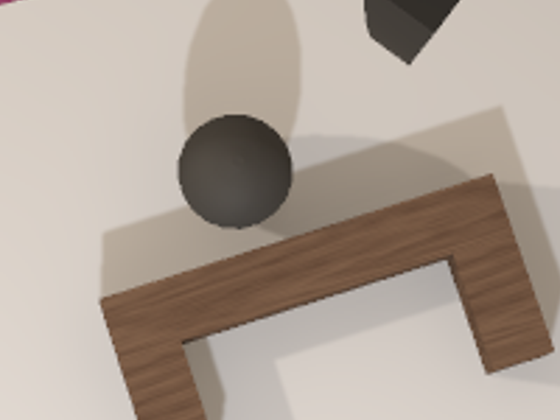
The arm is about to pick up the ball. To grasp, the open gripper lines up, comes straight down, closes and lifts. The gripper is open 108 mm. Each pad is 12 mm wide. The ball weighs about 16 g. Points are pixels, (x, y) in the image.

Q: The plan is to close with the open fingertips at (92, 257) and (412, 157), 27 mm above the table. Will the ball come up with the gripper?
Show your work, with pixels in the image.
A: Way in: clear.
The fingers overlap it by 8 mm from their tips.
They meet a corner or a slope.
That's too steep for friction to hold.
Answer: No.
